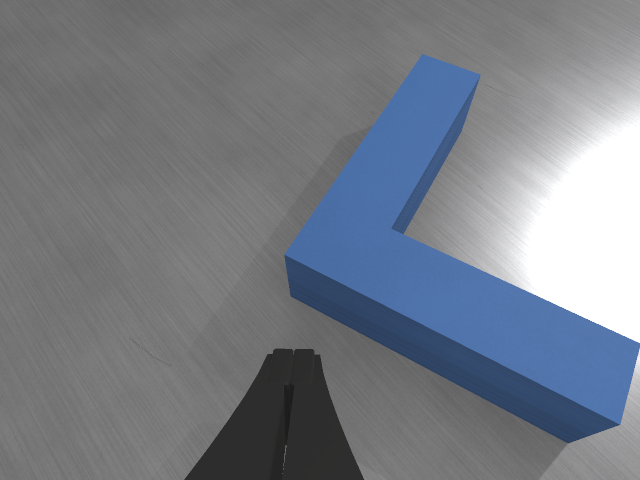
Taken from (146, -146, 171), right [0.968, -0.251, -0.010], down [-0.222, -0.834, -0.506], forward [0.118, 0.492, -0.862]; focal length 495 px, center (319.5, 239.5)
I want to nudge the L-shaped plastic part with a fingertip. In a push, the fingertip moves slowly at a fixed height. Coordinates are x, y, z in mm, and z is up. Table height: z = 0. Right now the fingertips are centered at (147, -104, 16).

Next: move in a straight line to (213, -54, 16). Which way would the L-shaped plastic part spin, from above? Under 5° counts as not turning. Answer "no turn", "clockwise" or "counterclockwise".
clockwise
